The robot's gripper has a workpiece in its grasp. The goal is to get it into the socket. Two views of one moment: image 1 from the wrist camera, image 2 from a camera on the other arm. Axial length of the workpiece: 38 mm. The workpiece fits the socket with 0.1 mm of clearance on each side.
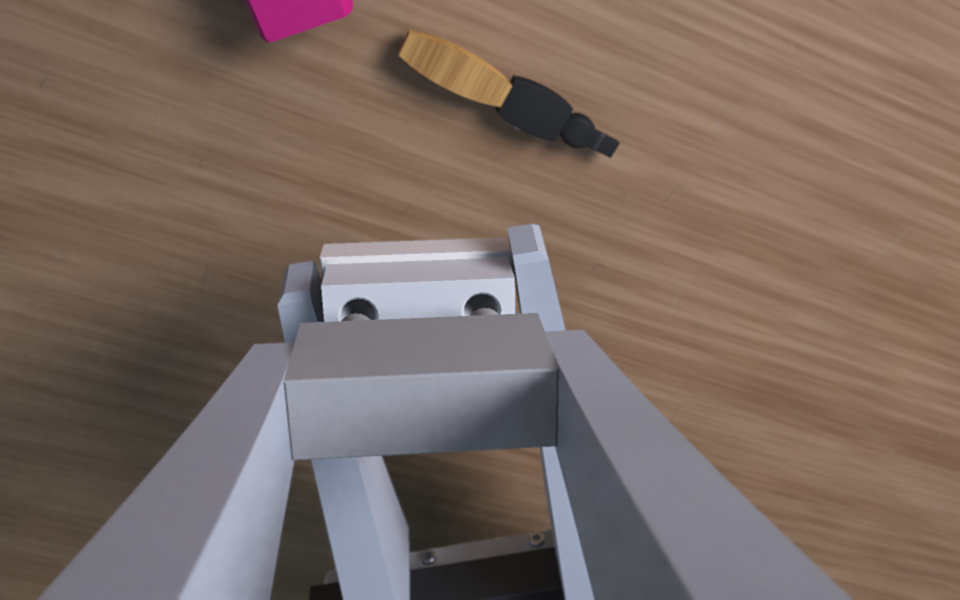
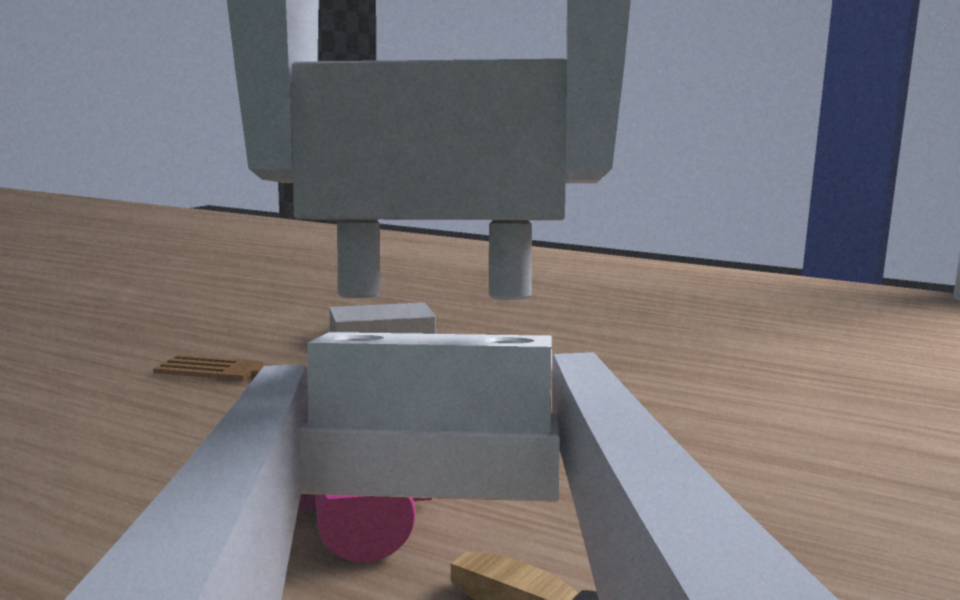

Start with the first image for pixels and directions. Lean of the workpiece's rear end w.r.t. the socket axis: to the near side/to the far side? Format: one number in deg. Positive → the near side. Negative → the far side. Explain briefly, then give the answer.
Leading end at (420, 326)
30 mm back along its center line: (423, 392)
If it were straight, that would be at (423, 392)
The difference has a component of 0.0 px to the near side
At about 5.28 px/mm, that's 0.0 / 5.28 = 0.0 mm
Its rear end leans asin(0.0 / 30) = 0° that way
=> 0

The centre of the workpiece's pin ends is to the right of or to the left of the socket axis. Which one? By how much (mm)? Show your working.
Leading end at (420, 326), socket at (420, 313)
Gap along the axis ≈ 7.1 mm
Pushed straight in, it lands at (420, 313)
Its miss has a component of 0.0 px right
Scale that way ≈ 4.78 px/mm
Offset = 0.0 / 4.78 = 0.0 mm
=> 0.0 mm

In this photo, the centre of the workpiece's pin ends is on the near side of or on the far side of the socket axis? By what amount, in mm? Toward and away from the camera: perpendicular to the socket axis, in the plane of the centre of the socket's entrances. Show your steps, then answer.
The first image: leading end at (420, 326), socket at (420, 313)
The second image: leading end at (433, 297), socket at (433, 339)
Let g be the gap along the axis, d the offset away from the first image's camera, and s the offset to the right in the first image
s ≈ 0.0 mm
In the first image it looks 2.6 mm out along the axis: 0.36 g + 0.93 d = 2.6
In the second image it looks 7.0 mm out along the axis: 0.99 g - 0.13 d - 0.02 s = 7.0
Solving: g = 7.1 mm, d = 0.1 mm
=> 0.1 mm to the far side
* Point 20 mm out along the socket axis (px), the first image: (421, 352)
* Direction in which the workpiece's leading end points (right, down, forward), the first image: [-0.08, -0.35, 0.93]
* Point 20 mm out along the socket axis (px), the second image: (433, 221)
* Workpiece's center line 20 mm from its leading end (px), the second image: (433, 178)
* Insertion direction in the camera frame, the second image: [0.00, 1.00, 0.09]
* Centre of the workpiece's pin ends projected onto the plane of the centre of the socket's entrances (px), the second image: (433, 339)
